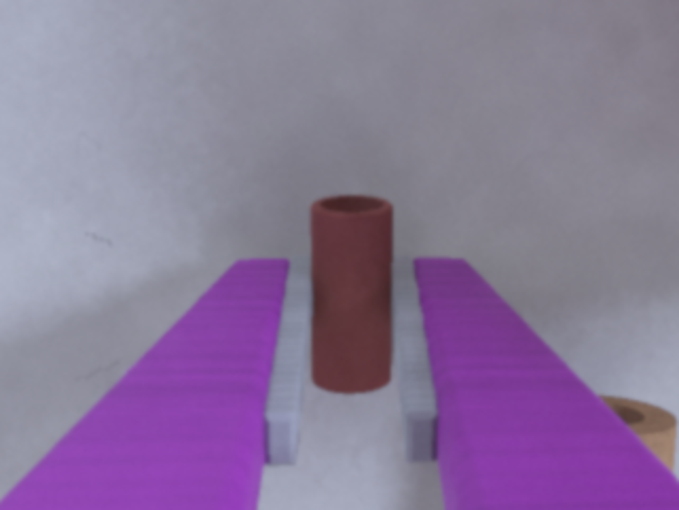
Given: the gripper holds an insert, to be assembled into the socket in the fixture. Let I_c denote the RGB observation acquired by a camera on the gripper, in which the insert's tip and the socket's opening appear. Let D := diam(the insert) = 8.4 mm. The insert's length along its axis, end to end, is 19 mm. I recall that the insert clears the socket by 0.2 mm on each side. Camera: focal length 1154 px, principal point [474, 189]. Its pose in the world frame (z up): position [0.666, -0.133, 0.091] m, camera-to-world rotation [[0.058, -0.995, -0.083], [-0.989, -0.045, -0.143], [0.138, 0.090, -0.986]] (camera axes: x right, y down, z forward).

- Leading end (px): [351, 378]
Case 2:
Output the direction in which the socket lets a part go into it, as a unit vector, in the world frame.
[-1.00, 0.00, 0.00]
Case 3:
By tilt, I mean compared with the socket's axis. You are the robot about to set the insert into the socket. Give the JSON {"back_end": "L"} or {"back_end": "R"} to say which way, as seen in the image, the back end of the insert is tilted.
{"back_end": "L"}
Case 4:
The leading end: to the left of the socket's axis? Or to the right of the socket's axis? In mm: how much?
27.3 mm left
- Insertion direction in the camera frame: [-0.06, 0.99, 0.08]
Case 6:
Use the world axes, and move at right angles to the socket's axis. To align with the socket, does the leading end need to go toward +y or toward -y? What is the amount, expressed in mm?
27.5 mm -y
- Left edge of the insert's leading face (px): [312, 376]
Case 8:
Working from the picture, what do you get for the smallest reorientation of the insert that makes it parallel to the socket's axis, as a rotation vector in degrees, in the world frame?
[0, 9, -3]
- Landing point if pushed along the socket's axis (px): [350, 407]
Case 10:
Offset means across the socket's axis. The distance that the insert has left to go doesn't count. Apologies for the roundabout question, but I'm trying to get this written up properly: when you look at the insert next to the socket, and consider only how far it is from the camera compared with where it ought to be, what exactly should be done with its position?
Move it farther from the camera
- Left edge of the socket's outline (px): [563, 411]
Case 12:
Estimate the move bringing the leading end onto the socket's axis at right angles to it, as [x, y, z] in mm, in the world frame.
[0.0, -27.5, 0.7]
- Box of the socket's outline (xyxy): [563, 402, 644, 425]
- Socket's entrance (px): [604, 413]
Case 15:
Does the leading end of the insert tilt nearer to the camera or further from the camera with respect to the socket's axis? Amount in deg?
8.9 degrees further
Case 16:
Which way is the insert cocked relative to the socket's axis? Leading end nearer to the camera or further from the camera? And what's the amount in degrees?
8.9 degrees further
